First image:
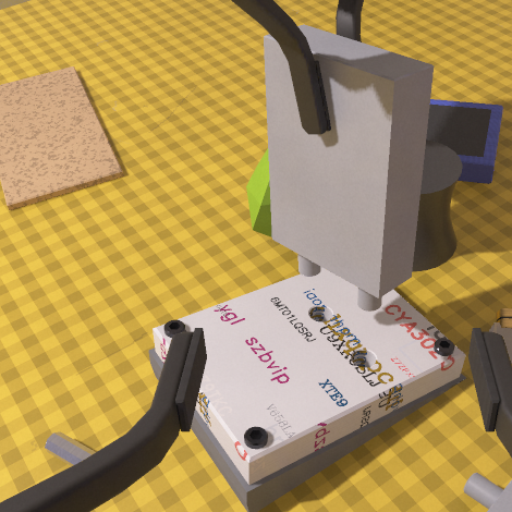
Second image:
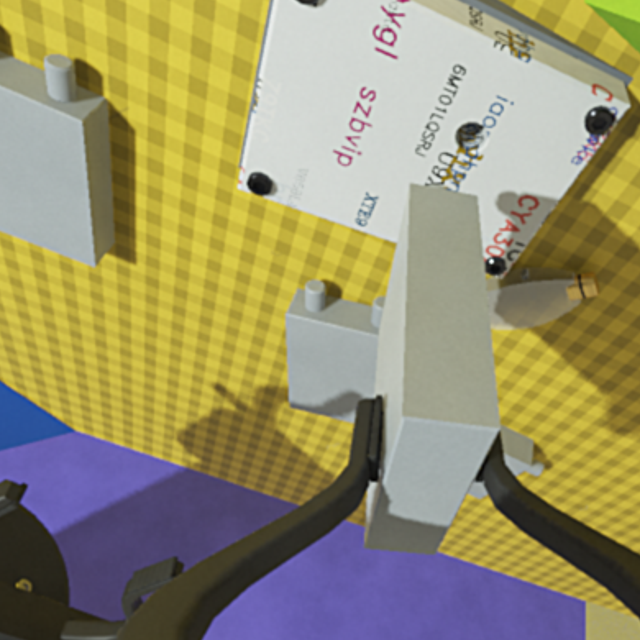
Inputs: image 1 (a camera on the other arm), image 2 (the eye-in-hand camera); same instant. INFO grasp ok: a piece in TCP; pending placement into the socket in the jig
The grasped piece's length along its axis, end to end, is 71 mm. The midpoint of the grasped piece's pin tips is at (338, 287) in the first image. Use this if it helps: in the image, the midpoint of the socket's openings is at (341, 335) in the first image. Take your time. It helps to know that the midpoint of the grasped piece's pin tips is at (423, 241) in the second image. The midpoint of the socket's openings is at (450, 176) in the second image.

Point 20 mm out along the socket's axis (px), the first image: (347, 289)
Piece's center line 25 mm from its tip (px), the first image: (340, 216)
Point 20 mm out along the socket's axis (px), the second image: (450, 226)
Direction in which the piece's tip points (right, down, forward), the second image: [0.00, -0.77, 0.64]
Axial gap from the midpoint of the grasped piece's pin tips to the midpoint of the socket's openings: 25.4 mm
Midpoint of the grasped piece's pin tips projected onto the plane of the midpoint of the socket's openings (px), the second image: (426, 177)
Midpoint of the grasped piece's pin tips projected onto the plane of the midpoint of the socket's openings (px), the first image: (332, 346)

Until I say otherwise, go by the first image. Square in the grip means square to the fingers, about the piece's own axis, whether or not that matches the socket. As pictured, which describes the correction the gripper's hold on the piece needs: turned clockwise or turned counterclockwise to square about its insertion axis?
It needs to be turned counterclockwise.

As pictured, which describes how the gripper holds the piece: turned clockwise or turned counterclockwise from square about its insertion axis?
It's held turned clockwise from square.

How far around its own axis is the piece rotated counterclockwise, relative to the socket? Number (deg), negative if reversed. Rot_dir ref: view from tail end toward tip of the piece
11

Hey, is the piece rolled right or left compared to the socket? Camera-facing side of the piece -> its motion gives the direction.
Right

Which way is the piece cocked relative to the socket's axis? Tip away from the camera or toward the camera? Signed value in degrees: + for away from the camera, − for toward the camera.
-4

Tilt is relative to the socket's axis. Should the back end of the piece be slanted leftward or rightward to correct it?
It should be slanted rightward.

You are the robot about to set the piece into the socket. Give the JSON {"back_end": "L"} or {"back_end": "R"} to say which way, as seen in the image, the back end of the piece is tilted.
{"back_end": "L"}

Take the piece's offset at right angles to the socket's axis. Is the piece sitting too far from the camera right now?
No

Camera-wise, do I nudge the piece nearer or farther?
farther

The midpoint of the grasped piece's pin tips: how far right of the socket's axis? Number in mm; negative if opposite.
-2.8
